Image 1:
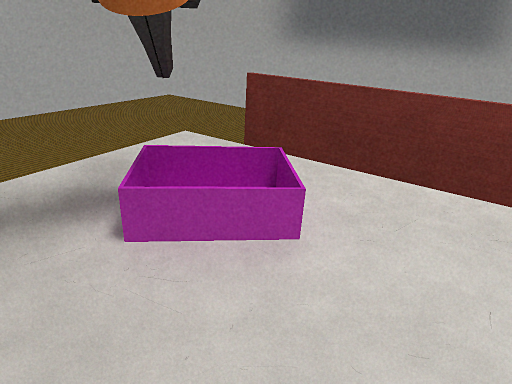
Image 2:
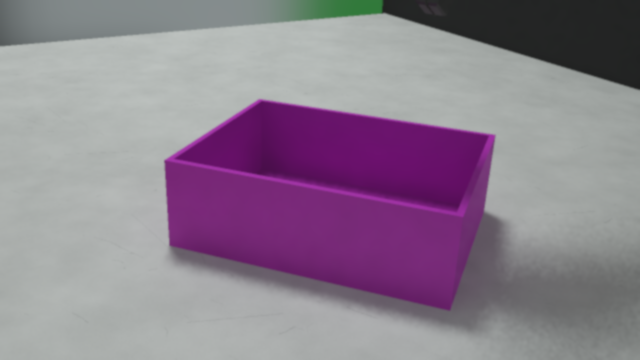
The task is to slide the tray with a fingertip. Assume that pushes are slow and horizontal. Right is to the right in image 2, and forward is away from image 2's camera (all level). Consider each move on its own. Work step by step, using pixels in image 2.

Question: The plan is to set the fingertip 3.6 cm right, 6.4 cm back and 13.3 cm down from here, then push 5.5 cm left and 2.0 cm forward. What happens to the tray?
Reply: Center of mass: (338, 199)
Path: (487, 277) to (384, 255)
Looking along the push, its line passes 6.2 cm left of the center of mass.
Pushing on the left turns it clockwise.
Answer: It slides, and turns clockwise by about 10° (seen from above).

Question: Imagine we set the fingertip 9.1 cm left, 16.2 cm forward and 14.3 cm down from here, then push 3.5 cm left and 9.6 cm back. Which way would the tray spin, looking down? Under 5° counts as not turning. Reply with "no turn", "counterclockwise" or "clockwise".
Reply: Center of mass: (338, 199)
Path: (279, 140) to (223, 185)
Looking along the push, its line passes 9.0 cm right of the center of mass.
Pushing on the right turns it counterclockwise.
Answer: counterclockwise

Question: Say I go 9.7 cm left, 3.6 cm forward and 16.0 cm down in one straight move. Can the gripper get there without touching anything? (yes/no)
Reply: Path of the gripper's tip: (430, 10) to (260, 226)
Height above the table: 15.6 cm to -0.4 cm
After 17.7 cm, a finger hits the tray at (277, 215).
Answer: no

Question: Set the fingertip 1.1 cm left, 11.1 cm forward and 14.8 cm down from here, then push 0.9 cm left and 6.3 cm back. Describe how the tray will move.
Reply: Center of mass: (338, 199)
Path: (376, 172) to (370, 207)
Looking along the push, its line passes 2.1 cm left of the center of mass.
Pushing on the left turns it clockwise.
Answer: It slides, and turns clockwise by about 15° (seen from above).

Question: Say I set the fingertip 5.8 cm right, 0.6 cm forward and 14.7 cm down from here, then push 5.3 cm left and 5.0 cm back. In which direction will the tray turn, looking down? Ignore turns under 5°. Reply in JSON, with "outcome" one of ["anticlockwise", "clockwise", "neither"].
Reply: Center of mass: (338, 199)
Path: (494, 238) to (423, 277)
Looking along the push, its line passes 8.8 cm left of the center of mass.
Pushing on the left turns it clockwise.
Answer: {"outcome": "clockwise"}

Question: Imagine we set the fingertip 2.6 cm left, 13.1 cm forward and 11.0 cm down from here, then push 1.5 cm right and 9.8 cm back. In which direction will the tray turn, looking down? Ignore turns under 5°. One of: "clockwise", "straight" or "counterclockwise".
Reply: Center of mass: (338, 199)
Path: (359, 118) to (389, 167)
Looking along the push, its line passes 3.3 cm left of the center of mass.
Pushing on the left turns it clockwise.
Answer: clockwise
